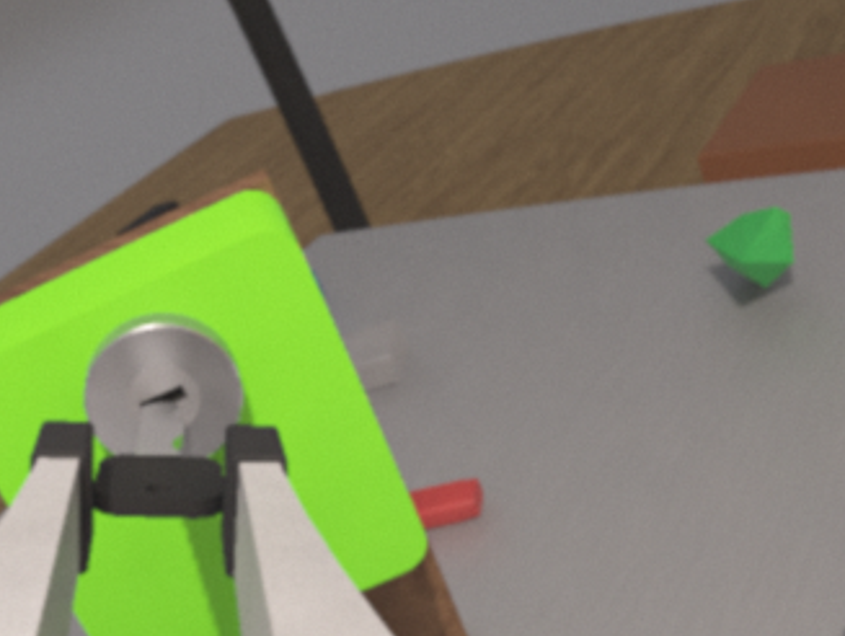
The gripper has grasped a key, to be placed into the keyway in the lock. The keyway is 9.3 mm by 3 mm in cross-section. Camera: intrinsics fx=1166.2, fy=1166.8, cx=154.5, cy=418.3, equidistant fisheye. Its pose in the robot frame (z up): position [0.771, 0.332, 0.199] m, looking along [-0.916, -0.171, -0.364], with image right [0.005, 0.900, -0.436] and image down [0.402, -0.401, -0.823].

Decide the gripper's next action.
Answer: Swing the key's tail end 7° farther from the camera, pivoting on its tip. Roll it 27° counterclockwise, as seen from its tail end. Move the key 0.0009 m closer to the camera. Then guide it straight in.

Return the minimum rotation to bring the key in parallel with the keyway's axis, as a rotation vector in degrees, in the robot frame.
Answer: [0, 7, -1]

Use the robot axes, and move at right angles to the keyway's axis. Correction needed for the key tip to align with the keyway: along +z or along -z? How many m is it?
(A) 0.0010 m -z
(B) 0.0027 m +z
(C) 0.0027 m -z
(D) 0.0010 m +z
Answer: D

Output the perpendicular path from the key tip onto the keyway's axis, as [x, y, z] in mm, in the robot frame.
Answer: [0.0, 0.0, 1.0]
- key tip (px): (165,407)
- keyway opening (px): (163,400)
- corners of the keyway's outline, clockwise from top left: (138,403), (181,384), (187,396), (145,415)
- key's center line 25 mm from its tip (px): (162,448)
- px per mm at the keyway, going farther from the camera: 4.7
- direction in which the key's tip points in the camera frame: [0.03, -0.29, 0.96]
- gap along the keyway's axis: 0.0018 m
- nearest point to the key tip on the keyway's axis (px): (163,403)
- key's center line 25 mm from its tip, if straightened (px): (167,463)
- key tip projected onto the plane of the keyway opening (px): (165,404)
